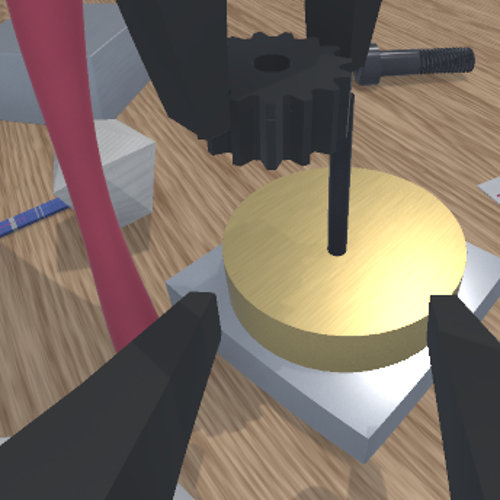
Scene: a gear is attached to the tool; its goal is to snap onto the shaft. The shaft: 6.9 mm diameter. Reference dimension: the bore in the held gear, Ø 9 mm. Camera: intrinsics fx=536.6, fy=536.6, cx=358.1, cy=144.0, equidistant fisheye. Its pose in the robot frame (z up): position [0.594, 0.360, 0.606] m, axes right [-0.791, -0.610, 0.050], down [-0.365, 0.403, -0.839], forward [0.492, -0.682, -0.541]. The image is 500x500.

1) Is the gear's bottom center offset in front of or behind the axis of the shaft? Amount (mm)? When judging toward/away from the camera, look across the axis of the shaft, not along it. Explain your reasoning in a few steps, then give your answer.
Bottom at (272, 123), shaft at (342, 95)
Gap along the axis ≈ 7.2 mm
Pushed straight on, it lands at (273, 149)
Its miss has a component of 53.4 px toward the viewer
Scale that way ≈ 1.91 px/mm
Offset = 53.4 / 1.91 = 28.0 mm
Answer: In front, 28.0 mm
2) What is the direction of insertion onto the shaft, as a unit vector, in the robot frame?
[0.00, 0.00, -1.00]
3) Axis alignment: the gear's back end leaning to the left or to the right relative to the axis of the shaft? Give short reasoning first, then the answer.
Bottom at (272, 123)
10 mm back along its center line: (271, 86)
If it were straight, that would be at (270, 85)
The difference has a component of 1.3 px to the right
At about 4.39 px/mm, that's 1.3 / 4.39 = 0.3 mm
Its back end leans asin(0.3 / 10) = 2° that way, so its bottom points to the left
Answer: Right
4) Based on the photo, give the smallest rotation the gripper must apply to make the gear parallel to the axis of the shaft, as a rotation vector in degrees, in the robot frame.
[0, 2, 0]
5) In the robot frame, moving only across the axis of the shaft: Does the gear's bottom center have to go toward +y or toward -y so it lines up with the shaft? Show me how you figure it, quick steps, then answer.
Move to the right ≈ 18.3 mm, along [-0.74, -0.67, 0.00]
Move away from the viewer ≈ 28.0 mm, along [0.67, -0.74, 0.00]
y: 18.3 × -0.67 + 28.0 × -0.74 = -33.0 mm
Answer: -y
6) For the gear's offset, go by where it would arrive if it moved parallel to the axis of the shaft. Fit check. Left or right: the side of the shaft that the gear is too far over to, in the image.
Left
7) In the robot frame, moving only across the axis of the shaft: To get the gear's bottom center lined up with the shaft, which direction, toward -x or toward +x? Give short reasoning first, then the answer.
Move to the right ≈ 18.3 mm, along [-0.74, -0.67, 0.00]
Move away from the viewer ≈ 28.0 mm, along [0.67, -0.74, 0.00]
x: 18.3 × -0.74 + 28.0 × 0.67 = 5.2 mm
Answer: +x
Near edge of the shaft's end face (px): (343, 101)
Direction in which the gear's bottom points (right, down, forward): [-0.08, 0.82, 0.56]
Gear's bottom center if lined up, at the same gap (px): (343, 73)
